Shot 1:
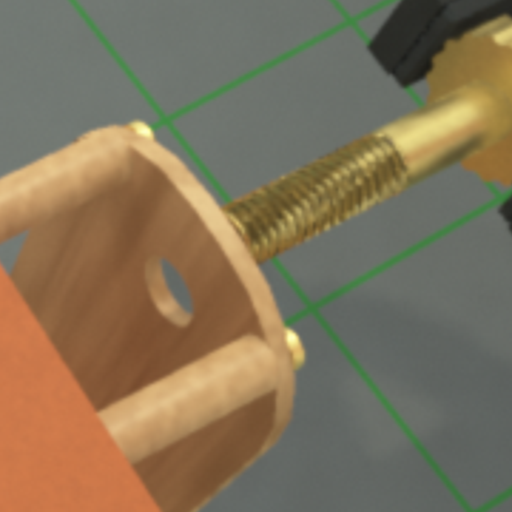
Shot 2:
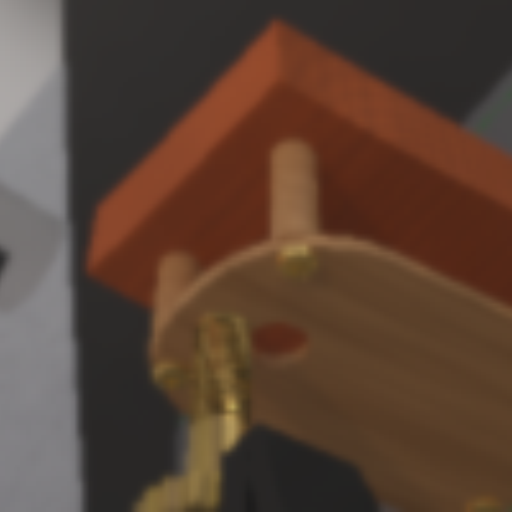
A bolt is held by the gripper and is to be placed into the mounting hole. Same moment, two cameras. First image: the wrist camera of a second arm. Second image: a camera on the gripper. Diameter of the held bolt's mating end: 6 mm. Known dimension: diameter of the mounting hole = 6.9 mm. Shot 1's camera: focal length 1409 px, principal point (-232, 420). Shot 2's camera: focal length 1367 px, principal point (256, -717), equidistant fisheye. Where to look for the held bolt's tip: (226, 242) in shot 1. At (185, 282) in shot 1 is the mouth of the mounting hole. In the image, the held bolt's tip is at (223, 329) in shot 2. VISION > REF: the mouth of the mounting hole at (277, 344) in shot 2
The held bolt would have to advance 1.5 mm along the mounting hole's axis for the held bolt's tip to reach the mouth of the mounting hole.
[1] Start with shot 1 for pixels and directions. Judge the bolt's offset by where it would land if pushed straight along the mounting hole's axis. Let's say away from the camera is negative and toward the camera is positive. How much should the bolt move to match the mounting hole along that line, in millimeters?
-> -7 mm
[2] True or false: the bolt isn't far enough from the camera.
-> True
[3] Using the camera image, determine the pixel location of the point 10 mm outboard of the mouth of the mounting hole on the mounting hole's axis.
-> (275, 236)
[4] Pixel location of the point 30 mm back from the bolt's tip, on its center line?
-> (502, 103)
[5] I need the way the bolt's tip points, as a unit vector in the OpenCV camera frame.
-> [-0.88, 0.44, -0.18]
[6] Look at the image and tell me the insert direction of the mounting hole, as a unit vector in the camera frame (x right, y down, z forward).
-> [-0.88, 0.44, -0.18]
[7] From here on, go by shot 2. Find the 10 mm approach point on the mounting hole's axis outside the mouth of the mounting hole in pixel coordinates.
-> (278, 405)
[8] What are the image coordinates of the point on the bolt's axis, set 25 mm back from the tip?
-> (218, 493)
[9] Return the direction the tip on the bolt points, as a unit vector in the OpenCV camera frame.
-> [0.00, 0.03, 1.00]
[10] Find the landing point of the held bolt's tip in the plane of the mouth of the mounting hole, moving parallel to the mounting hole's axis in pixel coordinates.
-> (223, 320)
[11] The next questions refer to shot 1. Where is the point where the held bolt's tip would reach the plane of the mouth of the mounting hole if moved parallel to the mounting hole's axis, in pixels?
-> (211, 250)
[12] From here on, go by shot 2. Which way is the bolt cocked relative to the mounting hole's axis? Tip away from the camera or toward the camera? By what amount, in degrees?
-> 0°
